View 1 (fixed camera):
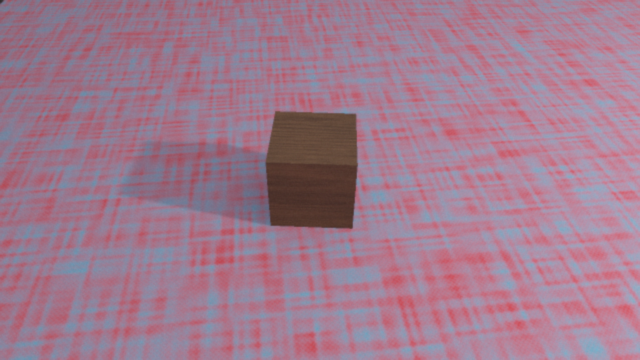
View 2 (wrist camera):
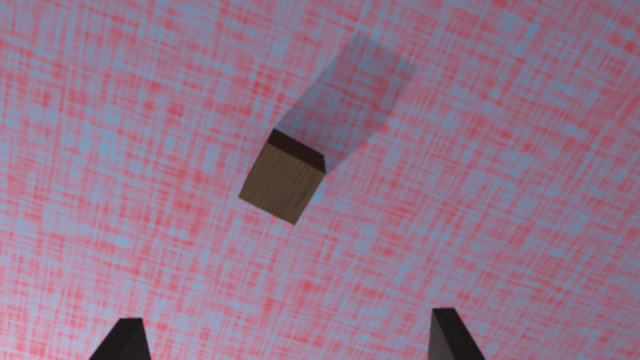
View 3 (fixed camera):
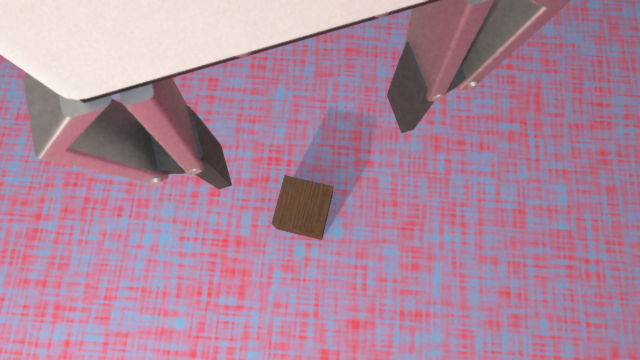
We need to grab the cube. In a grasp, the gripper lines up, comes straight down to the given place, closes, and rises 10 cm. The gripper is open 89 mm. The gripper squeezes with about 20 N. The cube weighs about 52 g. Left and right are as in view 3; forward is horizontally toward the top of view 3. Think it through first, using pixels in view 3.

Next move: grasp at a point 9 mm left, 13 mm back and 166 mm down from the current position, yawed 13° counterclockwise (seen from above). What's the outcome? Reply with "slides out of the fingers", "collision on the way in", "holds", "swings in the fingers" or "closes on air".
Open fingertips: (263, 238) and (348, 188)
Their height above the table: 27 mm
Way in: clear.
The fingers overlap it by 17 mm from their tips.
Width at the pads: 61 mm
Once gripped, the pads press on it head-on.
Weight: about 52 g
Center of mass: (304, 208), 5 mm horizontally from the middle of where it's gripped
The pads can hold that.
Answer: holds
